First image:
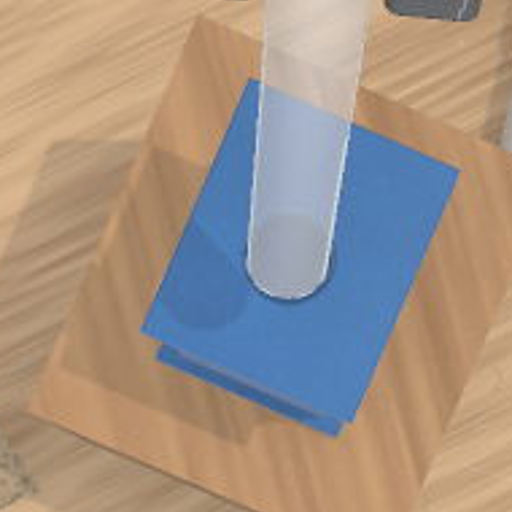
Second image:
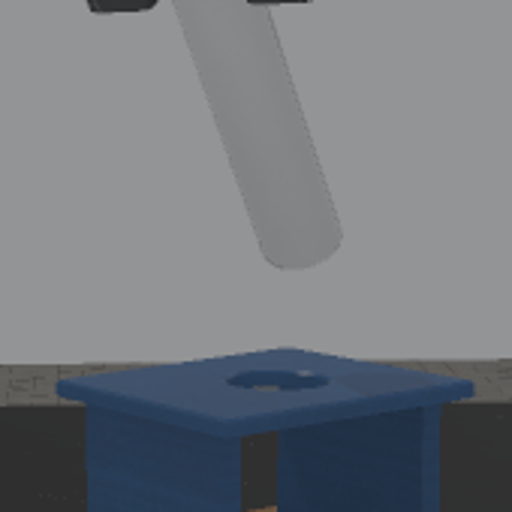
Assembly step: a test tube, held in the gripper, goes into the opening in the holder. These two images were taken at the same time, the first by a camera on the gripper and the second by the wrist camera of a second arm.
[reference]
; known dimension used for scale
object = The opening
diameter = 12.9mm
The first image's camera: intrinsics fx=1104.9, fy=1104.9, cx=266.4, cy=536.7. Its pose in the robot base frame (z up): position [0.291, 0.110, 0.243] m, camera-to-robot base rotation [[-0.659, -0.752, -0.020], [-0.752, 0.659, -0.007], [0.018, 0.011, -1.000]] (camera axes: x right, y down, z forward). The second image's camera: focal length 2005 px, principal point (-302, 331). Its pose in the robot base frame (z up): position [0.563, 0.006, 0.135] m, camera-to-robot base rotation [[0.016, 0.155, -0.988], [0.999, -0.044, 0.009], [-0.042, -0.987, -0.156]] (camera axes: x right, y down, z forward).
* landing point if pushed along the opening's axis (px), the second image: (303, 373)
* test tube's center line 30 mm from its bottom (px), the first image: (311, 62)
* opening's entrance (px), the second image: (276, 379)
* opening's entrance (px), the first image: (288, 256)
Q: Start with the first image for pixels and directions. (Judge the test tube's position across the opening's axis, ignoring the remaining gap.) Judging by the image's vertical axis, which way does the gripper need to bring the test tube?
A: Up
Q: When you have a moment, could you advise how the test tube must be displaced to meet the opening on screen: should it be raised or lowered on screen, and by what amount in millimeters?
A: Raised, 5.8 mm
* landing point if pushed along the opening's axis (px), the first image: (282, 297)
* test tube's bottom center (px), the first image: (286, 271)
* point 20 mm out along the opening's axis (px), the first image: (295, 217)
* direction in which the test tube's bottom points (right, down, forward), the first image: [-0.07, 0.52, 0.85]
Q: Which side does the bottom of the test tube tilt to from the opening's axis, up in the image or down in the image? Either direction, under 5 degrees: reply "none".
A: down
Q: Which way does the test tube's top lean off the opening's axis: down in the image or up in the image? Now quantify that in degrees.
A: up, 32 degrees
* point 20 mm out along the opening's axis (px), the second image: (277, 221)
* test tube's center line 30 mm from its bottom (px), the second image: (235, 49)
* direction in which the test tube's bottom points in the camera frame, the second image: [0.42, 0.77, 0.49]
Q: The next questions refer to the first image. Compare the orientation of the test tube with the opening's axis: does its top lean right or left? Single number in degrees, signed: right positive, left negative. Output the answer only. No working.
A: 3
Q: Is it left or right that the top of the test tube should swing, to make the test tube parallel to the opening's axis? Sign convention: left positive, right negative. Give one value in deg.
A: 3
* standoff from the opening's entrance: 16.1 mm
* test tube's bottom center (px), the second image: (304, 247)
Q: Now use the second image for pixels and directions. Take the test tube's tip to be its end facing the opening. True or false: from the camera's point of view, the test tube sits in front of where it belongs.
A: False
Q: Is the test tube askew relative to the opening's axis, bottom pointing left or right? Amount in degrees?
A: right, 15 degrees
